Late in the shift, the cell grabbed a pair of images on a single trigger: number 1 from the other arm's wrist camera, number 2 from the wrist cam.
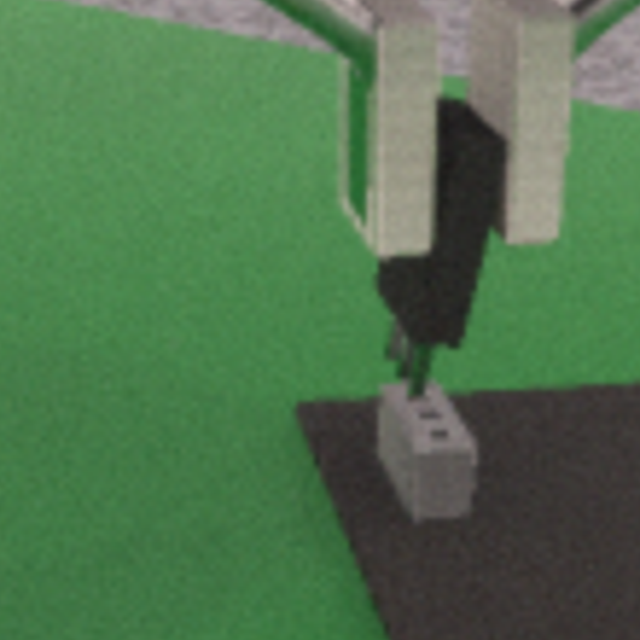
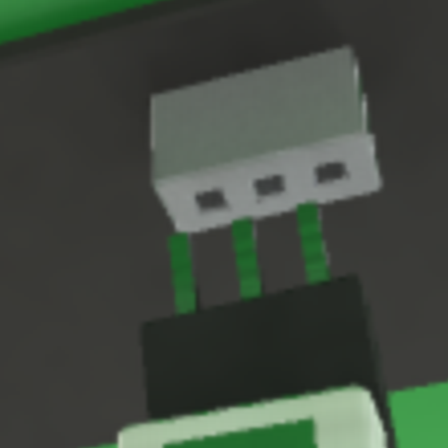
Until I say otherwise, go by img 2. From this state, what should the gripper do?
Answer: Tilt the held pin connector's back end 8° to the near side, pivoting on its tip. Shift the held pin connector 0.24 cm right and 0.38 cm to the far side. Then guide it straight in.
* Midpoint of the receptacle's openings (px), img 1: [428, 413]
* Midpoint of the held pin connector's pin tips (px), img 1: [402, 377]
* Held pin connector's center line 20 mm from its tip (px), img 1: [438, 221]
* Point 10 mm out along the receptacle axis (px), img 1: [434, 340]
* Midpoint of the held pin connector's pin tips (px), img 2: [243, 222]
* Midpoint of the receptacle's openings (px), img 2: [269, 188]
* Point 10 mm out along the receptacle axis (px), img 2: [281, 288]
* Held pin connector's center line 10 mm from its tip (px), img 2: [260, 341]
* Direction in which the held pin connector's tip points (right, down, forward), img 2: [-0.11, -0.90, 0.41]
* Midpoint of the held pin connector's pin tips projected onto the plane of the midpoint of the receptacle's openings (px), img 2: [236, 162]
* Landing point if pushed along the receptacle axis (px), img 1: [399, 421]
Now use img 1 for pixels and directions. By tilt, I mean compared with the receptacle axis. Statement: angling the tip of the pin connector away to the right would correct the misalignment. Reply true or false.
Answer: true
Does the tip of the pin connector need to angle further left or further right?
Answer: Further right
